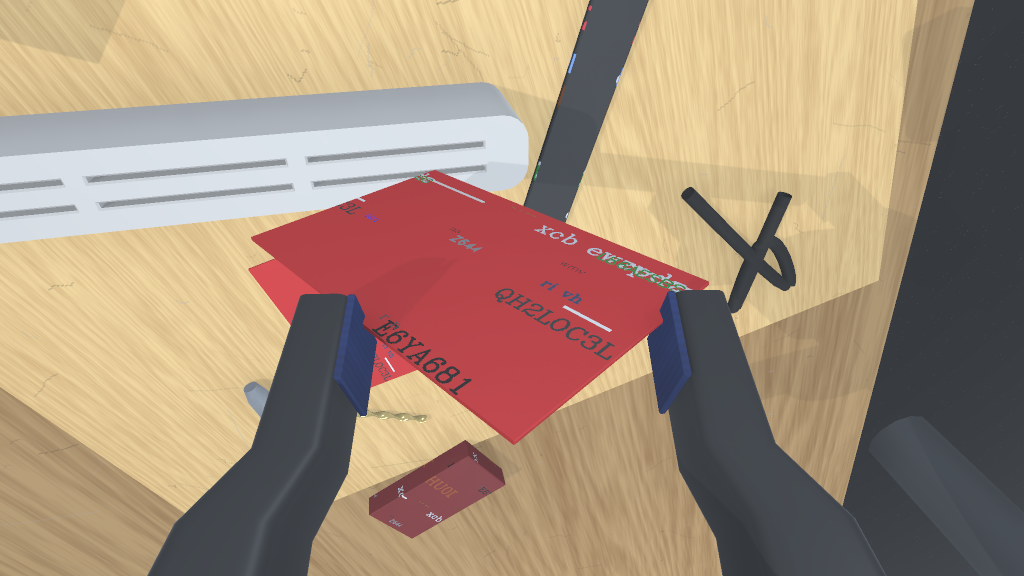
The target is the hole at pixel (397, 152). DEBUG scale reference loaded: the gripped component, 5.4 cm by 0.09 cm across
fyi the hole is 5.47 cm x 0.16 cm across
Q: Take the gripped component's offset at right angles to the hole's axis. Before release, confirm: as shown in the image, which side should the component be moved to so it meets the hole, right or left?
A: Right

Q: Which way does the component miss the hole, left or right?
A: left

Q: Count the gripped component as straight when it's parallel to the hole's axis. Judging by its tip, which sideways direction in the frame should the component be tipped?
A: Right

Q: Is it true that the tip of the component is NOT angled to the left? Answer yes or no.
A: no

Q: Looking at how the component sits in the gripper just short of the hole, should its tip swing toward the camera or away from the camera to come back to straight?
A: Its tip should swing 6° toward the camera.

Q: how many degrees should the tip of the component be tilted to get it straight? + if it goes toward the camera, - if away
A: +6°

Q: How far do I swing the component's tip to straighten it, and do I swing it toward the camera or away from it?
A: 6°, toward the camera
